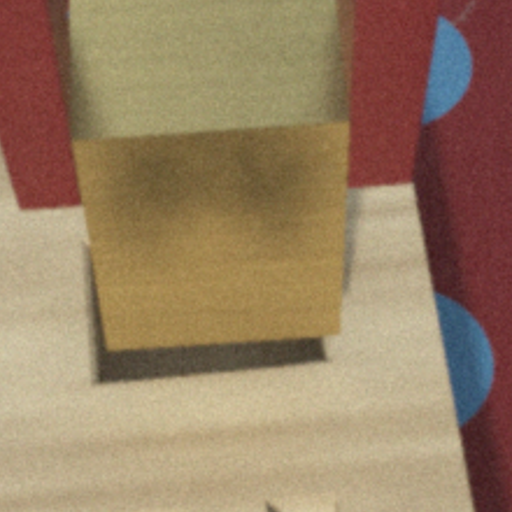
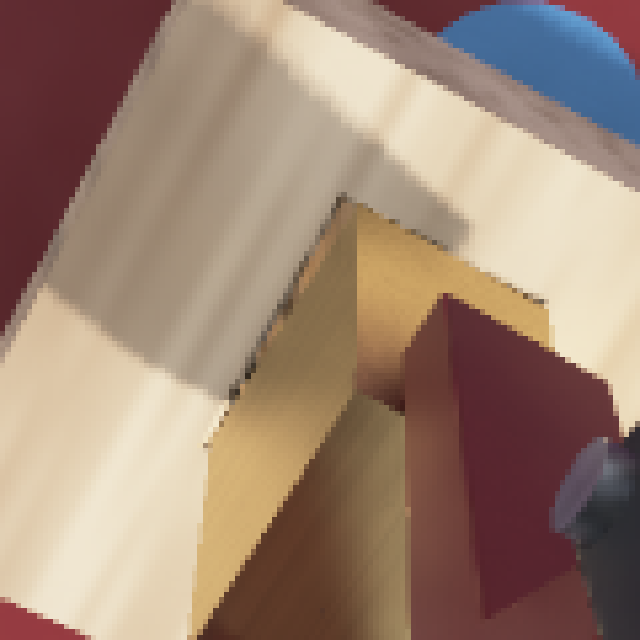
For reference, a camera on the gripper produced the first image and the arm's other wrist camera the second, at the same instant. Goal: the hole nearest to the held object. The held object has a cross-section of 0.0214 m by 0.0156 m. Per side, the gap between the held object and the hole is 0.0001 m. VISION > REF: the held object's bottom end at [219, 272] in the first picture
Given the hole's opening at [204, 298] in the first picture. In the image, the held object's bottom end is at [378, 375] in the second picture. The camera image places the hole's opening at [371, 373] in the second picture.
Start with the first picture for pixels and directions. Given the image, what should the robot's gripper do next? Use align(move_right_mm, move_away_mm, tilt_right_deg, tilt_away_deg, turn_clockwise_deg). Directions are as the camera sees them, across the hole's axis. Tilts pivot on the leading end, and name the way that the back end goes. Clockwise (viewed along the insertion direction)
align(-1.6, -0.4, 0, 0, -2)
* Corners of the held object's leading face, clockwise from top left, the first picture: [104, 213], [326, 197], [340, 335], [107, 350]
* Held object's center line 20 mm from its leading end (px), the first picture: [210, 138]
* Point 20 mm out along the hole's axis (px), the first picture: [194, 170]
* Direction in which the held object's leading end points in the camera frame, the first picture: [0.07, 0.50, 0.86]
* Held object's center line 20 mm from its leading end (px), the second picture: [378, 502]
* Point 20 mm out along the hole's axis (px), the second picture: [371, 498]
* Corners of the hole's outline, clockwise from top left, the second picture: [343, 202], [537, 302], [397, 532], [209, 443]
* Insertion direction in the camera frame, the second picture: [-0.08, -0.52, 0.85]
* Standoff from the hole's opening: 3.7 mm
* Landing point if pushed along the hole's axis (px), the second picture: [378, 354]
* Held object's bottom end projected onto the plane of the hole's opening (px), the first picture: [220, 294]

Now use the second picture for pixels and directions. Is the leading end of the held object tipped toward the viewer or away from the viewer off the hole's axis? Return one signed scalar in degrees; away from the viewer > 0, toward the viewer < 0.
0
